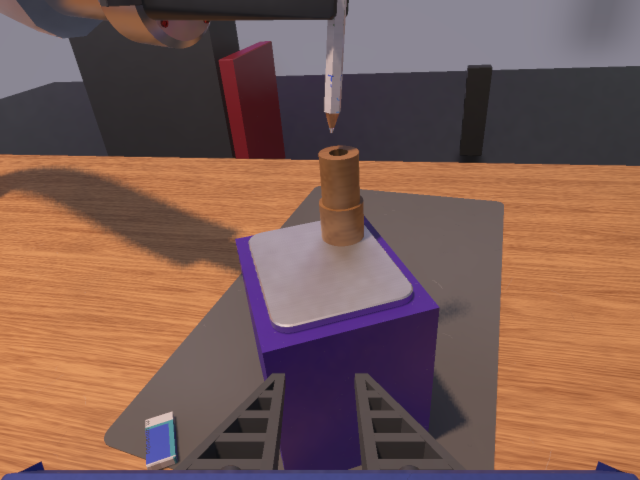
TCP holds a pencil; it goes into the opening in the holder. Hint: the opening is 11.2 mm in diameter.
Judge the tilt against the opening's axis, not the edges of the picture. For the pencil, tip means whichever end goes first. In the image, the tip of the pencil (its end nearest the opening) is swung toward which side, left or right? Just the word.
left

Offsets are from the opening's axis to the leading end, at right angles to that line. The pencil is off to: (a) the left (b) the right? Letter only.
a

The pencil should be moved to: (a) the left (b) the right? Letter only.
b

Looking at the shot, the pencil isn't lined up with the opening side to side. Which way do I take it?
Right
